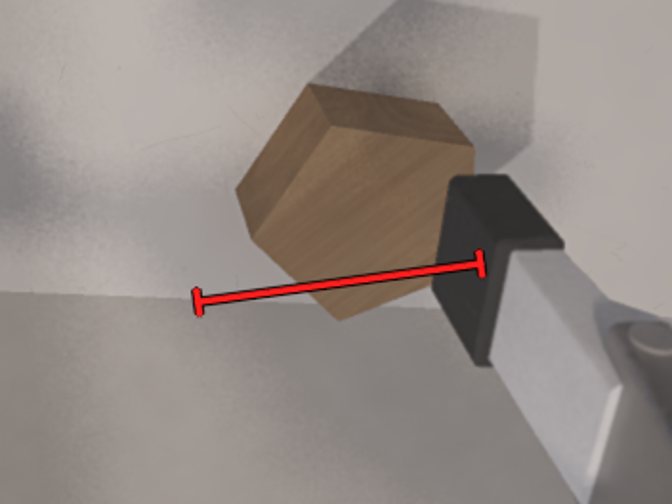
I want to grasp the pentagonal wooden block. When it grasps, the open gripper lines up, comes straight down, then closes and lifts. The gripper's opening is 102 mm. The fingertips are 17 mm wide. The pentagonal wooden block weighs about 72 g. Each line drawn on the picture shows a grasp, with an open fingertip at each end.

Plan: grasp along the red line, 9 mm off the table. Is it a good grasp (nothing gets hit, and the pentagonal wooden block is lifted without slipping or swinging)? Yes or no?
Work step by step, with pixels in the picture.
Open fingertips: (197, 302) and (480, 263)
Way in: clear.
The fingers overlap it by 24 mm from their tips.
They meet a corner or a slope.
That's too steep for friction to hold.
Answer: No
